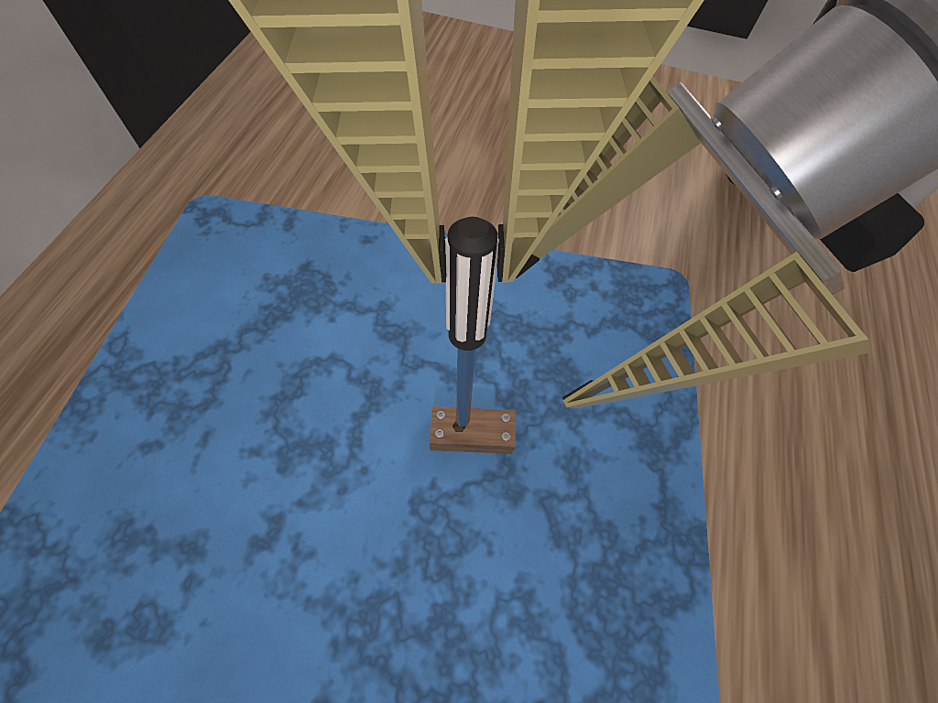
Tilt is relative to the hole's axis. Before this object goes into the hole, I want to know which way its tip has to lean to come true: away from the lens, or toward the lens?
Away from the lens
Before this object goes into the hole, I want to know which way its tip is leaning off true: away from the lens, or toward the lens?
Toward the lens
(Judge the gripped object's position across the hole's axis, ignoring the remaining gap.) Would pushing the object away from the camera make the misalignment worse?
No
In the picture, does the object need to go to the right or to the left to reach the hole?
It needs to go to the left.
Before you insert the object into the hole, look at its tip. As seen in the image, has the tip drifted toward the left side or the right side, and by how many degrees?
The right side, 2 degrees
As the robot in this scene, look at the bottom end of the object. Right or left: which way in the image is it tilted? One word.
right
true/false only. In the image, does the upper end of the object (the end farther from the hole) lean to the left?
true
